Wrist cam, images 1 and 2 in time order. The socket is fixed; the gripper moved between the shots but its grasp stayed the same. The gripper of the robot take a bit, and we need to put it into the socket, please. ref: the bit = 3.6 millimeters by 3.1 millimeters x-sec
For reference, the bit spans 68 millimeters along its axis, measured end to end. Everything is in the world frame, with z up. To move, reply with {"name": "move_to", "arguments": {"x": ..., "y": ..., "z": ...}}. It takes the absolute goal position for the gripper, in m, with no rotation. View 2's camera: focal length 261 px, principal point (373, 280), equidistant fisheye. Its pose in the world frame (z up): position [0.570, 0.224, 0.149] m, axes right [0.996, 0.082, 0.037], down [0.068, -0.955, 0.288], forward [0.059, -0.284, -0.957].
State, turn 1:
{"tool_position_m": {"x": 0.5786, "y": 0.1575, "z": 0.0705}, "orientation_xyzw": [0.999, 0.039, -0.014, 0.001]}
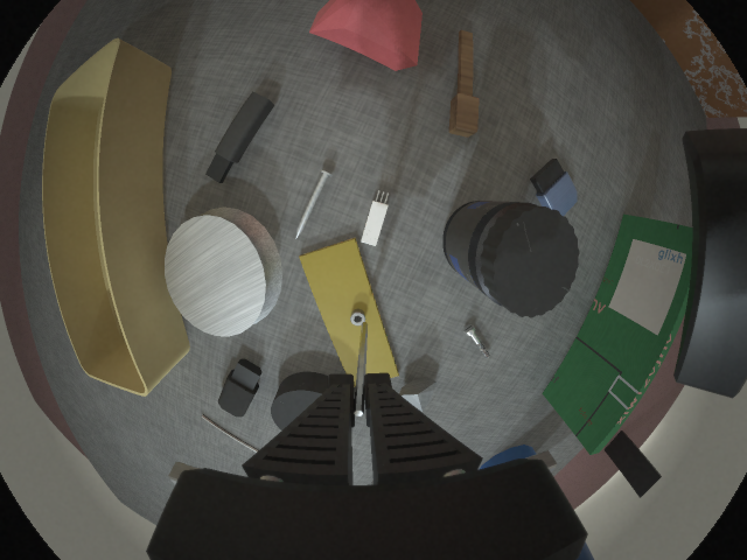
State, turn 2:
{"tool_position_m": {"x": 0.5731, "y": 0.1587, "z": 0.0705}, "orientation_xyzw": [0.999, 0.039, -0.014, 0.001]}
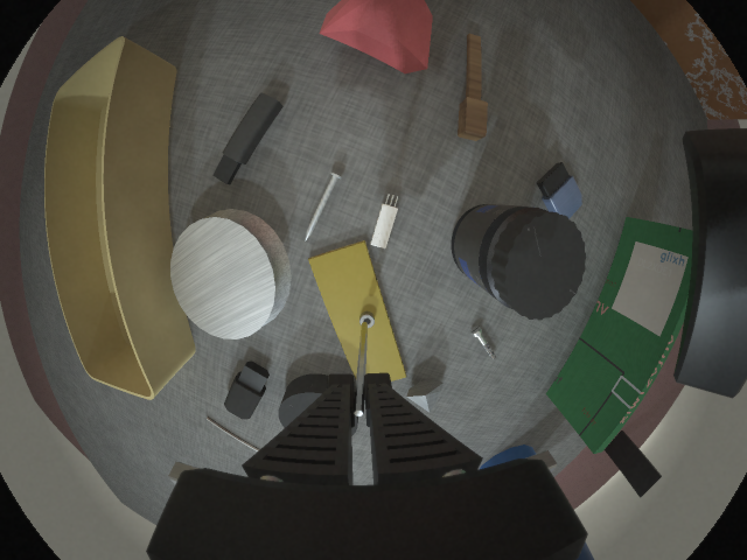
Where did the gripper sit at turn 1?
{"x": 0.5786, "y": 0.1575, "z": 0.0705}

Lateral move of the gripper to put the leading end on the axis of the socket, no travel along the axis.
{"name": "move_to", "arguments": {"x": 0.5747, "y": 0.1563, "z": 0.0705}}
